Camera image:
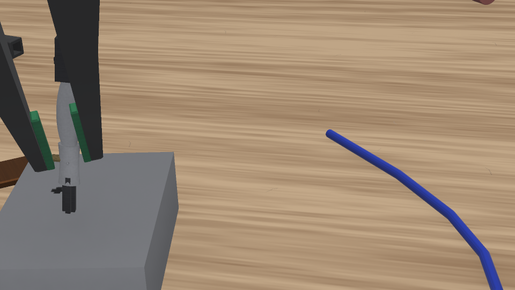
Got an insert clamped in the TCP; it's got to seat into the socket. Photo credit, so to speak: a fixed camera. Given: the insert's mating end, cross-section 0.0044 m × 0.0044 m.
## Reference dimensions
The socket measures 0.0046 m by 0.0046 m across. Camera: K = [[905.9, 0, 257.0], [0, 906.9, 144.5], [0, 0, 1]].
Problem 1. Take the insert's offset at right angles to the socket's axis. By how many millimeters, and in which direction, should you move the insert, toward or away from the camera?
24 mm away from the camera
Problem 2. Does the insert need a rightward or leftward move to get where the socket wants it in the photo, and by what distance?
Leftward, 3 mm
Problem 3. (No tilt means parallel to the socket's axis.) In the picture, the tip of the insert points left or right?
left
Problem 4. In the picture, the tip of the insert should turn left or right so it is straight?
right
